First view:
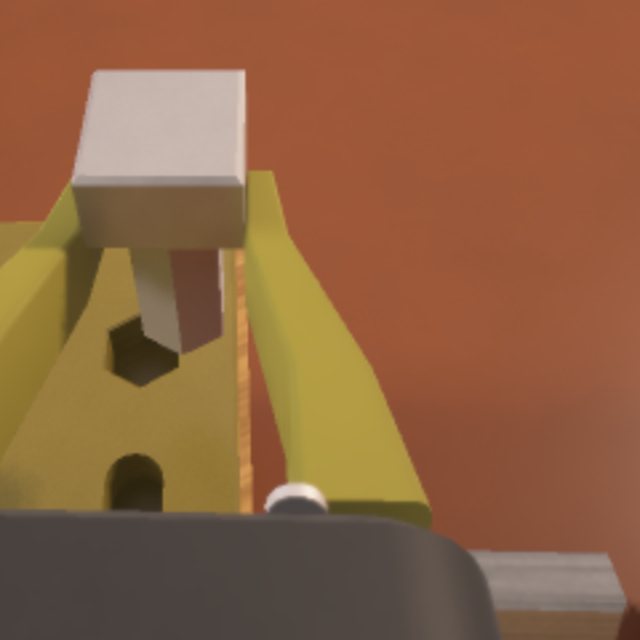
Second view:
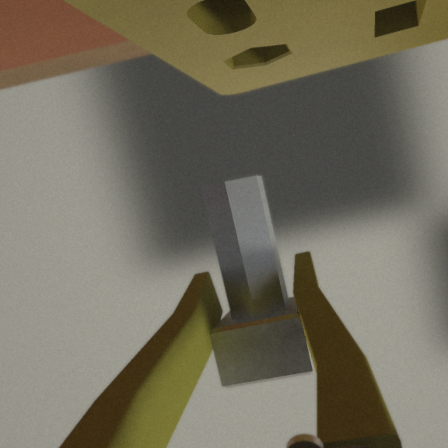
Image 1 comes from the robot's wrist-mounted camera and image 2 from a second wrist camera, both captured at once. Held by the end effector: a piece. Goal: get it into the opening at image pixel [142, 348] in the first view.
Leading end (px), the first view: (185, 316)
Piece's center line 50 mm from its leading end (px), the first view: (163, 124)
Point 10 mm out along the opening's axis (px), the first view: (137, 323)
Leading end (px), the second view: (231, 181)
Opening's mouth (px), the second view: (258, 57)
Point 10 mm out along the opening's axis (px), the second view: (266, 94)
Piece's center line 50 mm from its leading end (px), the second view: (273, 363)
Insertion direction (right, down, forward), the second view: [-0.21, -0.97, -0.12]
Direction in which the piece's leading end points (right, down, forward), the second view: [-0.21, -0.97, -0.13]
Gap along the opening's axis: 31 mm
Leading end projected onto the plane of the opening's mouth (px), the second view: (203, 58)
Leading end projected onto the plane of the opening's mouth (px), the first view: (194, 396)
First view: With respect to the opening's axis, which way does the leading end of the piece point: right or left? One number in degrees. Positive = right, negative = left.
0
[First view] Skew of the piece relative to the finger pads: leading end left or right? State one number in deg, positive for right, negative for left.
0
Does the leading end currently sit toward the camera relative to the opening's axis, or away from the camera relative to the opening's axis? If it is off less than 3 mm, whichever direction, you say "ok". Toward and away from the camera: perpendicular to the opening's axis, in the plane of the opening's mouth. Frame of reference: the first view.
Toward
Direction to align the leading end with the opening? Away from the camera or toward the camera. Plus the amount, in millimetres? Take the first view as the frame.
Away, 14 mm
